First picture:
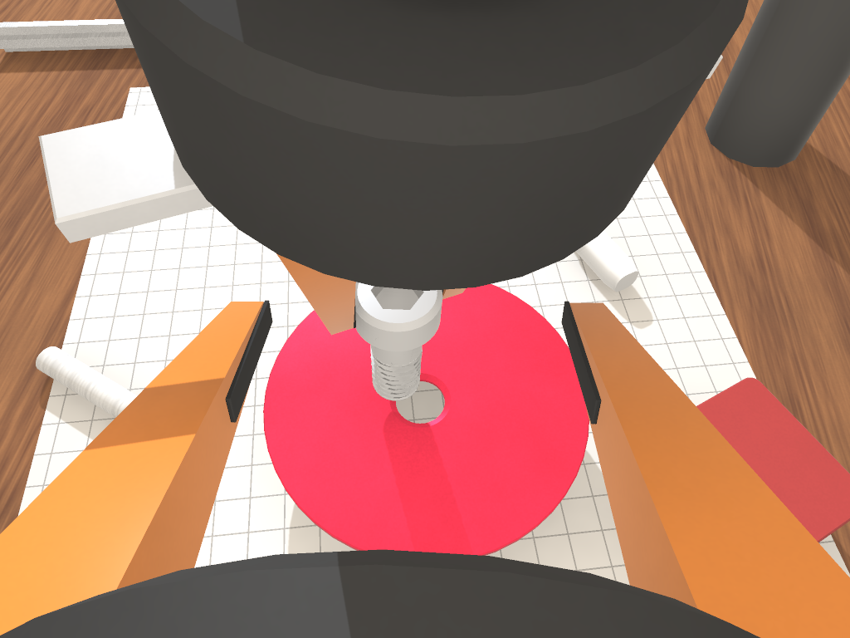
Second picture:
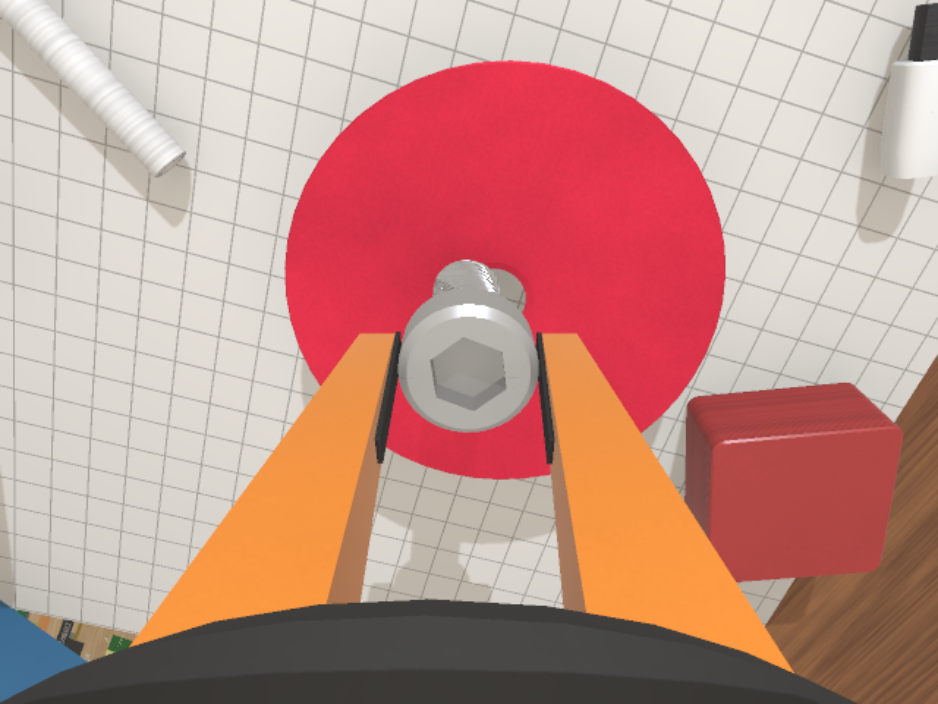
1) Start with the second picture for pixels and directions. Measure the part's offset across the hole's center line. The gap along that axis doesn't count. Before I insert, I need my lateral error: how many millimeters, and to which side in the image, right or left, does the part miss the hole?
6.6 mm, left
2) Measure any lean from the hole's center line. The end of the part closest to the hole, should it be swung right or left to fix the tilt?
It should be swung right.
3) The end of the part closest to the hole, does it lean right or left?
It leans left.
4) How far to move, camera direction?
5.5 mm away from the camera.
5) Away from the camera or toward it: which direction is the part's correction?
Away from the camera.
